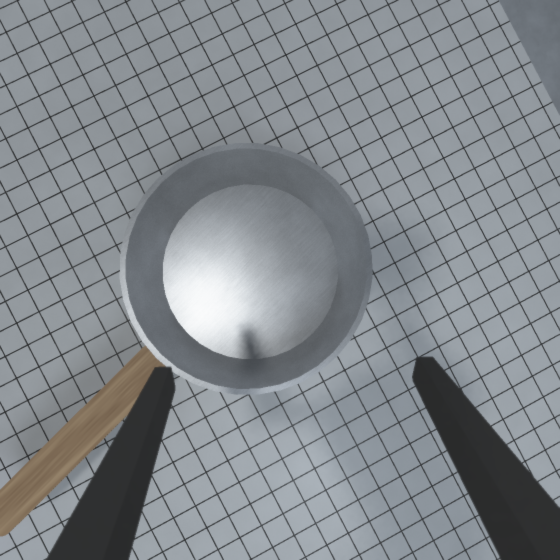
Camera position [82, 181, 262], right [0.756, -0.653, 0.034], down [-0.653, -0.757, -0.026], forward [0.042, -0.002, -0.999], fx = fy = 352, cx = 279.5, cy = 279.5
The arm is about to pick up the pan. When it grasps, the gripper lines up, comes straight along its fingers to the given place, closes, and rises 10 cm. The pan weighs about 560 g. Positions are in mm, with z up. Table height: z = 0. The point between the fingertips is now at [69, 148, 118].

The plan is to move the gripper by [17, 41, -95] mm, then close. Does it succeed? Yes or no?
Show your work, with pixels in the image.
Open fingertips: [191, 278] and [336, 273]
Their height above the table: 23 mm
Way in: a finger hits the pan at [358, 308].
Answer: No

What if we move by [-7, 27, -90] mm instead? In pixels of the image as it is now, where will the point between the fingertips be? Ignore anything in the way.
[249, 316]

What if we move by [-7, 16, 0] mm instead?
[257, 352]
